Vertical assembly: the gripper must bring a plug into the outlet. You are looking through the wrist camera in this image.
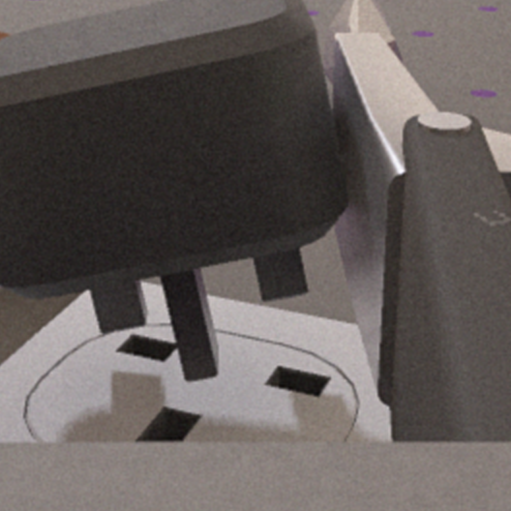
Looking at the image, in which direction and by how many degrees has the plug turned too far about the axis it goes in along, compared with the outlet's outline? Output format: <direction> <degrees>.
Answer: counterclockwise 23.1

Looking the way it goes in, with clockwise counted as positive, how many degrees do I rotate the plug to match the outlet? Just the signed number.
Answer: +23.1

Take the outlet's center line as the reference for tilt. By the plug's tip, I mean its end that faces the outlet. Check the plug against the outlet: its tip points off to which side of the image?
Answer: Right

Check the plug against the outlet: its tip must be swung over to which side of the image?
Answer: Left

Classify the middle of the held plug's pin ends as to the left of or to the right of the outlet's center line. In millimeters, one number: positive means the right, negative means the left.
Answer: 1.5

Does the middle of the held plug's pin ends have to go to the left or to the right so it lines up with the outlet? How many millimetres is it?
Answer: left, 1.5 mm

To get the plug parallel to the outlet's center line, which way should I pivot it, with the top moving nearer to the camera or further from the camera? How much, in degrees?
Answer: nearer, 5.3°

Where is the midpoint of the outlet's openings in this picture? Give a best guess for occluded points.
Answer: (192, 399)

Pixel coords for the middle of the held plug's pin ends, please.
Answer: (203, 340)

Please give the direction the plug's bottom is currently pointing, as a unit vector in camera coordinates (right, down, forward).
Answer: [0.21, 0.95, 0.24]

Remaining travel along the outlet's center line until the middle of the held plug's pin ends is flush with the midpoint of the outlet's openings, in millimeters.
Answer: 8.2 mm

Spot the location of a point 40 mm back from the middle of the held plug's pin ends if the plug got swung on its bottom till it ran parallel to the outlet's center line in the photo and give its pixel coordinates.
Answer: (203, 32)

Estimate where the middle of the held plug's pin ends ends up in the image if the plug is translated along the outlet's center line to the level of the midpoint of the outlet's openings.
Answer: (204, 396)
